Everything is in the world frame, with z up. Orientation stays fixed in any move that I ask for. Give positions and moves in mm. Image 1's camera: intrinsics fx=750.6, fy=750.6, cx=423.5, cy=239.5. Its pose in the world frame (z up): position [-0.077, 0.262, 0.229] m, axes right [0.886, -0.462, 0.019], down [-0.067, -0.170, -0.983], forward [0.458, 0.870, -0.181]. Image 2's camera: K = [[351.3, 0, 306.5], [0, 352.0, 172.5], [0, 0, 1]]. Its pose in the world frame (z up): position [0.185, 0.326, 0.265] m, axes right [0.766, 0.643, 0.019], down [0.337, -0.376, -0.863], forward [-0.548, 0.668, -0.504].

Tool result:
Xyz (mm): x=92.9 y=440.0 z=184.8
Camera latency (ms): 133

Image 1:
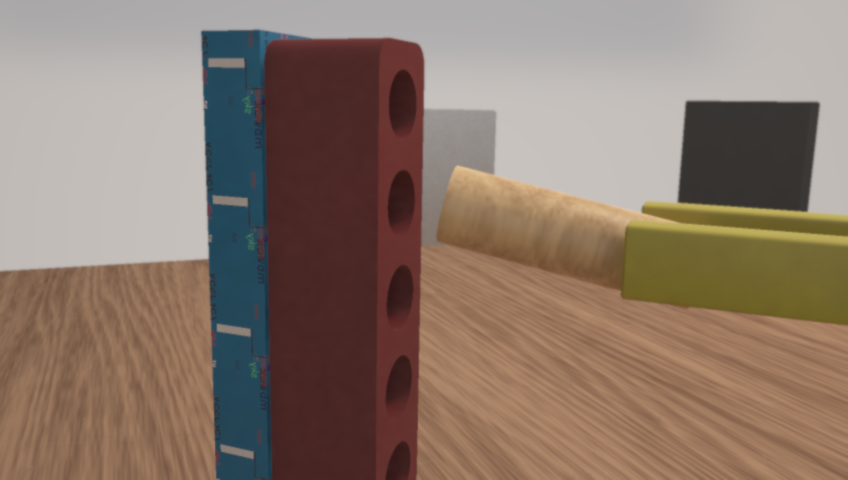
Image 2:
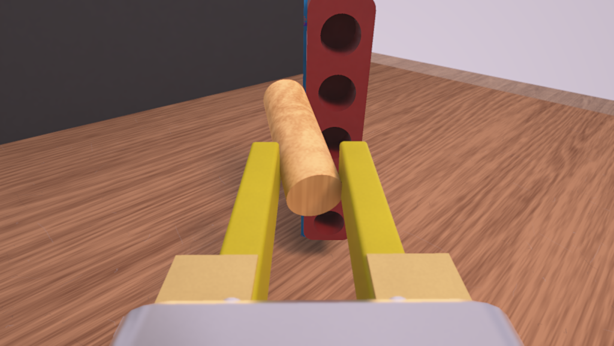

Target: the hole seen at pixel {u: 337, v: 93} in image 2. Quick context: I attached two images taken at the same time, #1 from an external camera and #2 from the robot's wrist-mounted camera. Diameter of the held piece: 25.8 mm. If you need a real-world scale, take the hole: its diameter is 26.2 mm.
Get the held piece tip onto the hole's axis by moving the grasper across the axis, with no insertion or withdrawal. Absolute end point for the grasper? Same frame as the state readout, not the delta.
x=119.3 y=462.4 z=178.7
